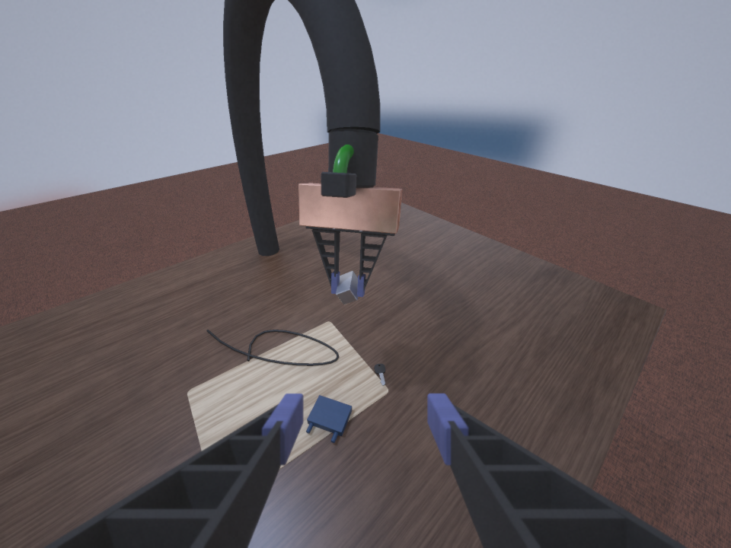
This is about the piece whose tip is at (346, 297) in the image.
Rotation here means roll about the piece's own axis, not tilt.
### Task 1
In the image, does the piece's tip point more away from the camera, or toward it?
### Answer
toward
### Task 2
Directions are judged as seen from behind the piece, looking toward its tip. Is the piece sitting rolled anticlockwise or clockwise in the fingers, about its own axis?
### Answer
clockwise
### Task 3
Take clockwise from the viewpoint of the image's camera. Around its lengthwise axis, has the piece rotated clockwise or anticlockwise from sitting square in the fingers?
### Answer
anticlockwise
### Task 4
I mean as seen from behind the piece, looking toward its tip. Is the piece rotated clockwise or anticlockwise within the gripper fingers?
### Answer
clockwise
